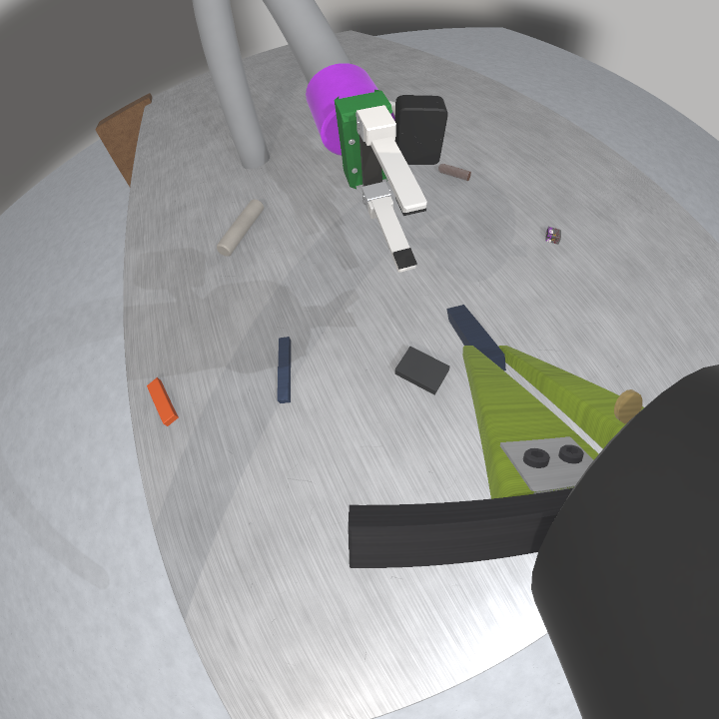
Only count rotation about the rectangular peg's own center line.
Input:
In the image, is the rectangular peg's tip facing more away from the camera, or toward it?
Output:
Away
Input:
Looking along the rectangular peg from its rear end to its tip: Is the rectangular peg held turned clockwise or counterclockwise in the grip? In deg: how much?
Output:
Counterclockwise, 15°
